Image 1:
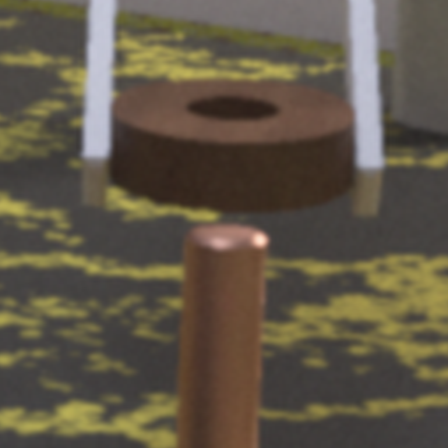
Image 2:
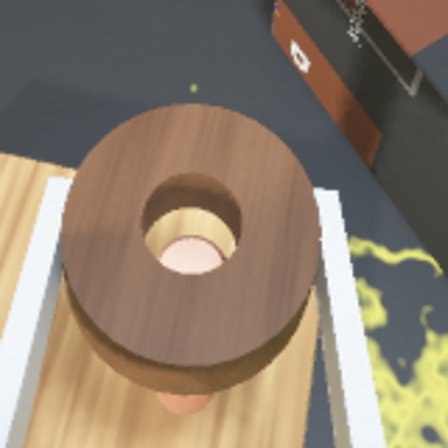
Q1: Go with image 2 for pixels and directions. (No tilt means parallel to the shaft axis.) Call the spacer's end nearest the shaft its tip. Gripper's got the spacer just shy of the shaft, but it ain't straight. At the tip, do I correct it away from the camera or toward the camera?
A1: Away

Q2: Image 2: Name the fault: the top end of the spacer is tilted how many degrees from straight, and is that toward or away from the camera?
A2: 6 degrees away from the camera

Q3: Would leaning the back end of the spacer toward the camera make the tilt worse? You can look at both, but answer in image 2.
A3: No
